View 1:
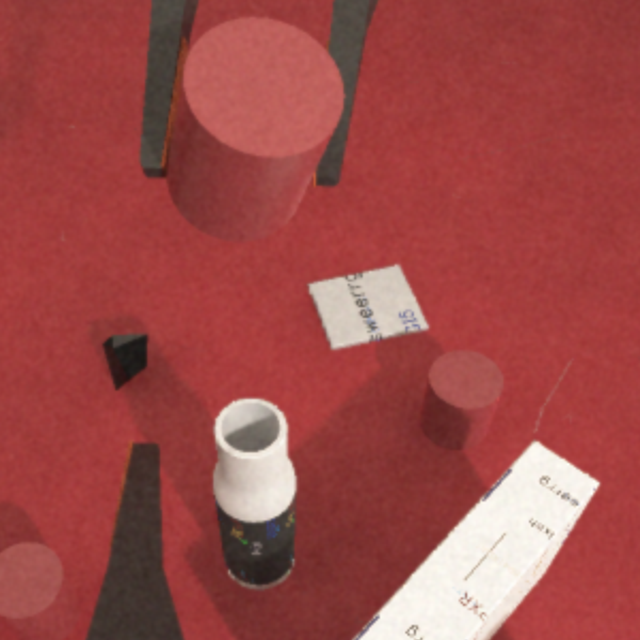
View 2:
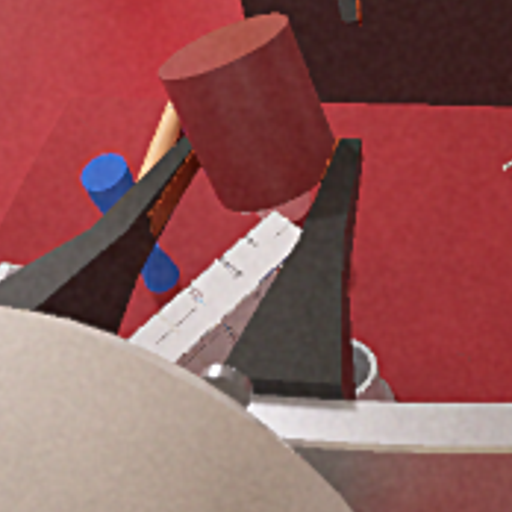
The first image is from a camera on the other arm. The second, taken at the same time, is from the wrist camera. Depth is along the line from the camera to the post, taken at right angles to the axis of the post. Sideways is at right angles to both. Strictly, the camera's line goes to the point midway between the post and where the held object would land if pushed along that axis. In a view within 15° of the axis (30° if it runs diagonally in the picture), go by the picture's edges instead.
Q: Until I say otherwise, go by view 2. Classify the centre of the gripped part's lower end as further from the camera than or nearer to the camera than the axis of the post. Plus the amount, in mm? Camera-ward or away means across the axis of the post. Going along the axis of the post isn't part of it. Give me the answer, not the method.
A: Nearer, 0.1 mm
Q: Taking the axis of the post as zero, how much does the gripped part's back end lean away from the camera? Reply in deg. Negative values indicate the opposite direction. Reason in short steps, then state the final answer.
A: If it were straight, the gripped part would be seen about 44° from end-on
It's seen about 65° from end-on
Its back end leans 65 - 44 = 21° further from the camera, so its leading end points nearer to the camera
Answer: 21
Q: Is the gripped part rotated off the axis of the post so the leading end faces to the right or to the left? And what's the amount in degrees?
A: Right, 8 degrees
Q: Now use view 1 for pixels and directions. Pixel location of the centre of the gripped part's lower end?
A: (234, 181)
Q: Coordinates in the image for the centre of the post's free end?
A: (250, 427)
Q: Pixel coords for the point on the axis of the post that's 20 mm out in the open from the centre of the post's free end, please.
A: (247, 382)
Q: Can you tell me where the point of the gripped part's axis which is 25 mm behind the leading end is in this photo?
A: (261, 94)
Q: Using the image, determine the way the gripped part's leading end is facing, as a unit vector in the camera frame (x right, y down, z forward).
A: [-0.14, 0.29, 0.95]
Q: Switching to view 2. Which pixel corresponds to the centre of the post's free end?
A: (343, 367)
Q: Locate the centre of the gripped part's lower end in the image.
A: (278, 173)
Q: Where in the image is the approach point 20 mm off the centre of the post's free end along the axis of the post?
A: (331, 334)
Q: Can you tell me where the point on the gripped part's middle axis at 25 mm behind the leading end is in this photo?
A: (226, 55)
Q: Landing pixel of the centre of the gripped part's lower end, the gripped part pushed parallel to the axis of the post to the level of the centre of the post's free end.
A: (342, 368)
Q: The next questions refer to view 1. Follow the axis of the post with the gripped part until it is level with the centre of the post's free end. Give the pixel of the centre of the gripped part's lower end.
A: (250, 426)
